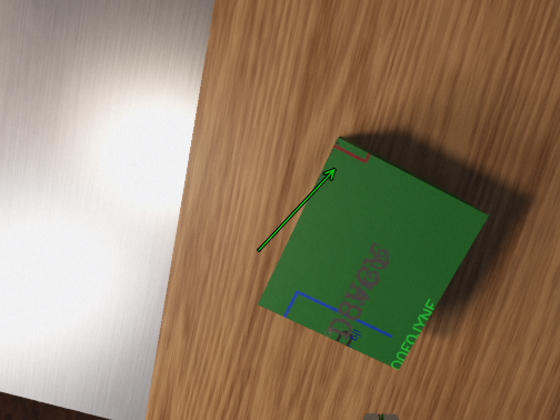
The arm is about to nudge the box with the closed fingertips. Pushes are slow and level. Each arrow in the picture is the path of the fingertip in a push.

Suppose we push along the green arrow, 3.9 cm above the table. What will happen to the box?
It slides, and turns clockwise by about 10° (seen from above).
